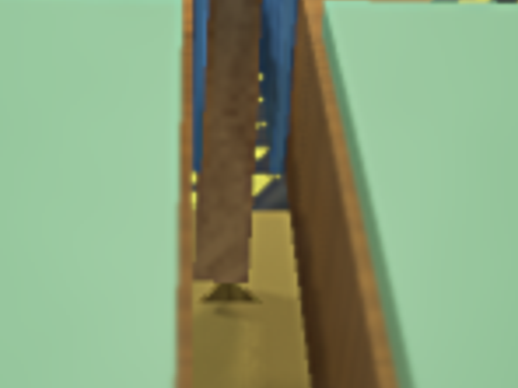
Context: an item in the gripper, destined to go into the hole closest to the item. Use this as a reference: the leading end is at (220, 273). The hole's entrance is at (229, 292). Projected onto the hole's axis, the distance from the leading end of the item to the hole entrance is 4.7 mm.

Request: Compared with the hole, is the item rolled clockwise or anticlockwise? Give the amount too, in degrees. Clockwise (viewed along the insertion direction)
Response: Hard to tell from this view: probably between 17 degrees clockwise and 11 degrees anticlockwise. A closer look or another angle would help.

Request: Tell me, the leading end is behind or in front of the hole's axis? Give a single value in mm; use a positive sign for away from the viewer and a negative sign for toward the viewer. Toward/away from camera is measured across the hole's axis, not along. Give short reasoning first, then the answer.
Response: Leading end at (220, 273), hole at (229, 292)
Gap along the axis ≈ 4.7 mm
Pushed straight in, it lands at (219, 300)
Its miss has a component of 9.2 px toward the viewer
Scale that way ≈ 3.96 px/mm
Offset = 9.2 / 3.96 = 2.3 mm
Answer: -2.3
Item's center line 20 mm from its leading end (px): (225, 146)
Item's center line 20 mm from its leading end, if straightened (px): (226, 146)
